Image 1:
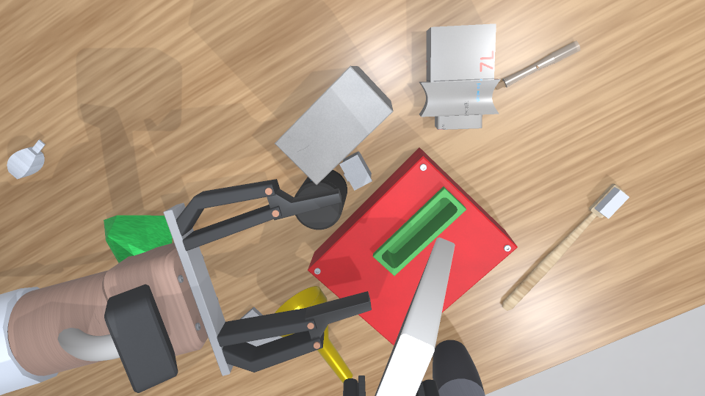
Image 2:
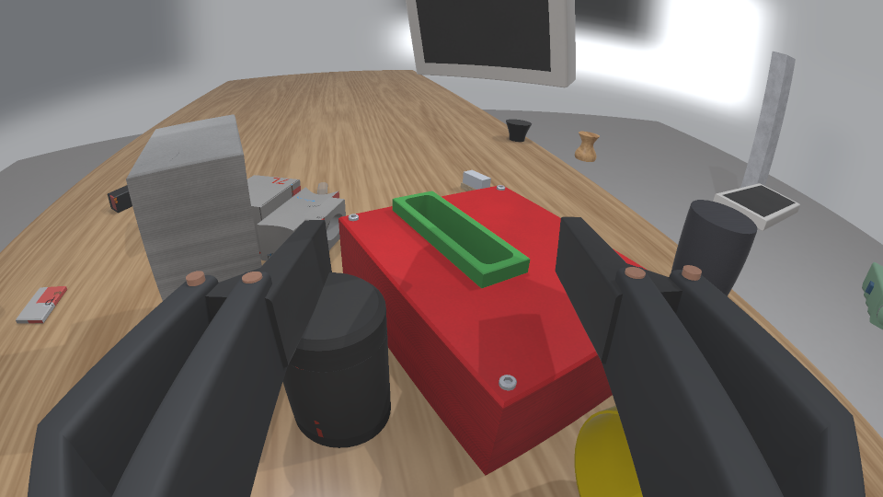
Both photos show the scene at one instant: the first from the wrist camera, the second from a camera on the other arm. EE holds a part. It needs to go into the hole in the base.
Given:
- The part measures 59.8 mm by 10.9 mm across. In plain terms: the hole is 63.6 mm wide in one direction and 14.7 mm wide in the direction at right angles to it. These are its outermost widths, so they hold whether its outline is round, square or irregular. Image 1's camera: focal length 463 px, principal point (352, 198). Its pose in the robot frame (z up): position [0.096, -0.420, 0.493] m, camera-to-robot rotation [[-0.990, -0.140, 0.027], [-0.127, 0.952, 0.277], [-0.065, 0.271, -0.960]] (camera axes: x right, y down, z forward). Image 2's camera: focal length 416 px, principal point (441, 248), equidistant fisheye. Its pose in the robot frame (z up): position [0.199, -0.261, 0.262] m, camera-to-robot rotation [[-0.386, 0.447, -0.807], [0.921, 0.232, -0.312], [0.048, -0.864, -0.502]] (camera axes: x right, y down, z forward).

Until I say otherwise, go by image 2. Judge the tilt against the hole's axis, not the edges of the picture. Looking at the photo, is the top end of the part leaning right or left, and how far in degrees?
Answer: Left, 8.8°
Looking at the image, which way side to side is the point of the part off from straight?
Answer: Right
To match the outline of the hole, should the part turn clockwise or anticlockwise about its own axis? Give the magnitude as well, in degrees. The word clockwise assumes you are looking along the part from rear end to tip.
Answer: clockwise, 24.9°
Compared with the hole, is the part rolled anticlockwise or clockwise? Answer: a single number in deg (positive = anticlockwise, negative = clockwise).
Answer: +24.9
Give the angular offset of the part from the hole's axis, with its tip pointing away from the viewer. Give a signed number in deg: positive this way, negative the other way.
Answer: +10.0
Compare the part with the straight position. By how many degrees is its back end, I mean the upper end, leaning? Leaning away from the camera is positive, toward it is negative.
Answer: -10.0°
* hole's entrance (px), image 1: (418, 233)
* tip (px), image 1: (427, 286)
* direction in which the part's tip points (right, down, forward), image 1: [0.26, -0.14, 0.96]
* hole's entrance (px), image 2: (453, 224)
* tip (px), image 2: (491, 75)
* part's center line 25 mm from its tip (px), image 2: (485, 7)
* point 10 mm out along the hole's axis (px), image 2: (455, 202)
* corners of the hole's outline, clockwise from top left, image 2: (402, 199), (430, 194), (517, 256), (485, 266)
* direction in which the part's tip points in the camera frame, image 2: [0.12, 0.77, 0.63]
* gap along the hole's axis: 61.3 mm
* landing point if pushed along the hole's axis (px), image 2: (477, 227)
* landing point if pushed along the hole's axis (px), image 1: (419, 247)
